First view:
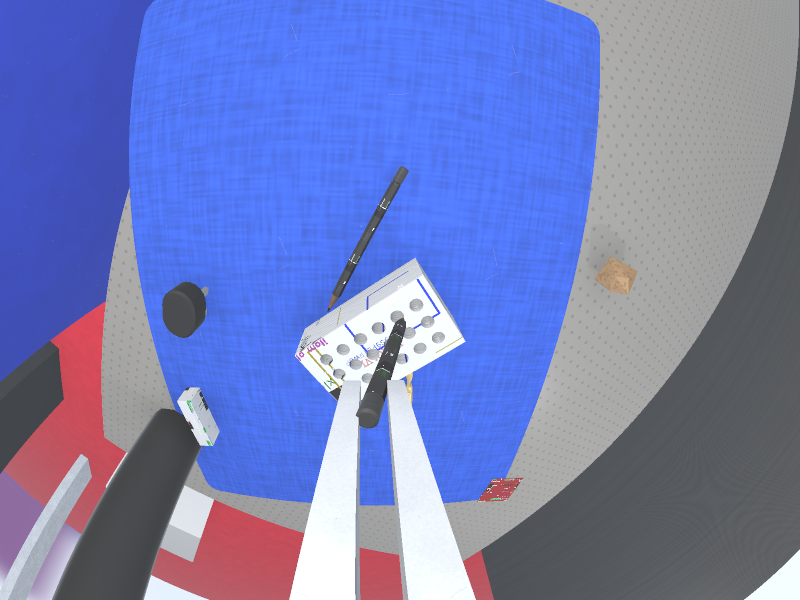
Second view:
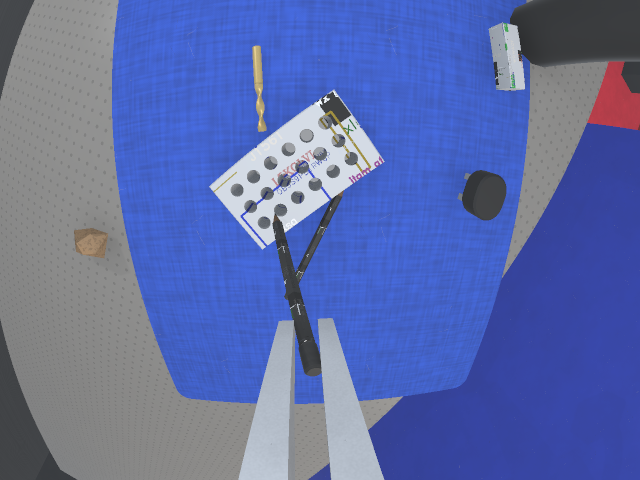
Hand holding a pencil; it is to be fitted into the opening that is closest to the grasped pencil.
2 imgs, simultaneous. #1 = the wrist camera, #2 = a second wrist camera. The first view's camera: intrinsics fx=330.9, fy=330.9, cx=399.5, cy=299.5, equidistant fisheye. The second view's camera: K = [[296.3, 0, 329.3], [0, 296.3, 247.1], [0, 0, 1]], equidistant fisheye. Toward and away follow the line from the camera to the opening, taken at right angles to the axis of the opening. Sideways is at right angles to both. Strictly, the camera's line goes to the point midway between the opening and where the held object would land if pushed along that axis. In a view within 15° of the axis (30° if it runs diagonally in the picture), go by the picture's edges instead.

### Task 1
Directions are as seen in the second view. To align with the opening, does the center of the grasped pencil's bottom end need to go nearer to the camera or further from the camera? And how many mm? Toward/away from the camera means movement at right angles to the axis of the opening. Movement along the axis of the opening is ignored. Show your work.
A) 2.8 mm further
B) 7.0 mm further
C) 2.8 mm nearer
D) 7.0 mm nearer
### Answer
The second view: leading end at (275, 214), opening at (280, 210)
The first view: leading end at (403, 317), opening at (397, 316)
Let g be the gap along the axis, d the offset away from the second view's camera, and s the offset to the right in the second view
s ≈ -3.1 mm
In the second view it looks 4.0 mm out along the axis: 0.27 g + 0.96 d + 0.02 s = 4.0
In the first view it looks 1.5 mm out along the axis: 0.43 g - 0.76 d - 0.48 s = 1.5
Solving: g = 5.0 mm, d = 2.8 mm
Answer: C
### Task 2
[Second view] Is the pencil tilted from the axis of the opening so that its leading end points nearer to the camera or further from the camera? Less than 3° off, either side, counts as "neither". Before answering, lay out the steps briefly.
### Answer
Leading end at (275, 214)
50 mm back along its center line: (283, 249)
If it were straight, that would be at (267, 237)
The difference has a component of 8.3 px further from the camera
At about 1.53 px/mm, that's 8.3 / 1.53 = 5.4 mm
Its tail end leans asin(5.4 / 50) = 6° that way, so its leading end points nearer to the camera
Answer: nearer
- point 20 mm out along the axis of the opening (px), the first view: (399, 329)
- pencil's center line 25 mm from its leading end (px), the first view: (399, 327)
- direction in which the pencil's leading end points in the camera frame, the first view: [0.10, -0.19, 0.98]
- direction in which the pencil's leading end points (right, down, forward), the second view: [-0.26, -0.53, 0.81]
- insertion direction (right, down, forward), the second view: [-0.08, -0.38, 0.92]
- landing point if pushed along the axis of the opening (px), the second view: (275, 212)
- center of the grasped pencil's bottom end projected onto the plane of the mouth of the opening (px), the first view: (402, 315)
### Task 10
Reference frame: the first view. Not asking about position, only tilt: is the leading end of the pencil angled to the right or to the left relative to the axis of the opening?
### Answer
right
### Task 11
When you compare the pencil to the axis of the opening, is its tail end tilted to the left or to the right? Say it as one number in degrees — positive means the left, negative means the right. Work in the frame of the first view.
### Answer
8
